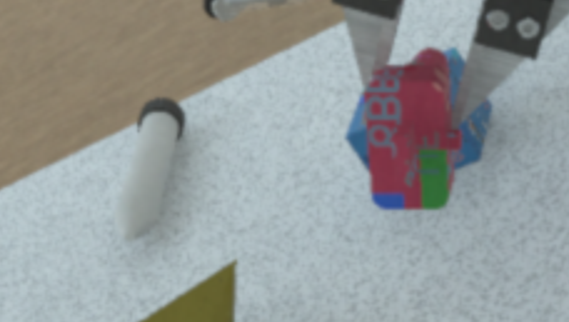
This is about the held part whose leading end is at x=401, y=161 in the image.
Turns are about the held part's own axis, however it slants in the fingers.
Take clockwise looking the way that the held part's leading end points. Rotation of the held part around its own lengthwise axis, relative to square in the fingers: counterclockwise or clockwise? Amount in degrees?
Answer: 17 degrees clockwise

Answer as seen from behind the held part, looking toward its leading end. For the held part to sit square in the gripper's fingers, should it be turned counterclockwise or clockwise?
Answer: Counterclockwise

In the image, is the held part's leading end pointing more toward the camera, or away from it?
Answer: Toward

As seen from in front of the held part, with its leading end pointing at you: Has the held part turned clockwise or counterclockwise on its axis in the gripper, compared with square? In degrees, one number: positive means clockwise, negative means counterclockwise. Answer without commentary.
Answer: -17
